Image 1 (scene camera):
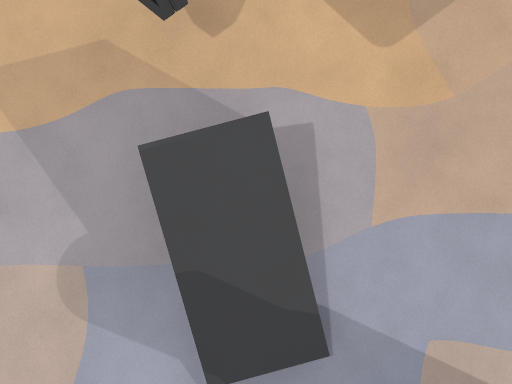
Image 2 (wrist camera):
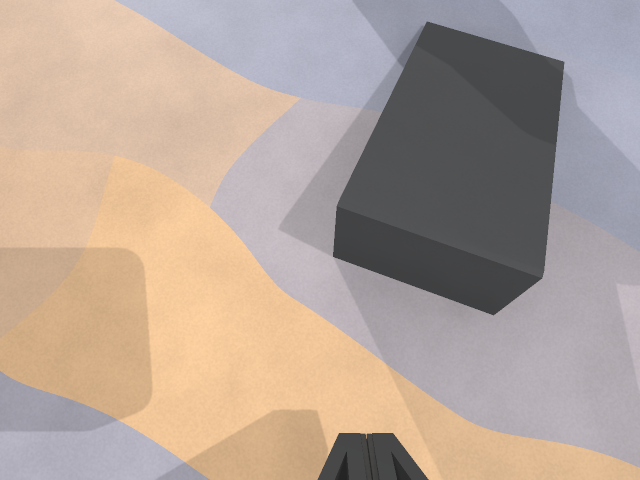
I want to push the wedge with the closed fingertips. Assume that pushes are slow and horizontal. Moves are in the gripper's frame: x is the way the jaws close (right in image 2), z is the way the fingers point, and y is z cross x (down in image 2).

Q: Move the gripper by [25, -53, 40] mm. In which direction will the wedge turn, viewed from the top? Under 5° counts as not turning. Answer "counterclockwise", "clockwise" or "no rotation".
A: no rotation
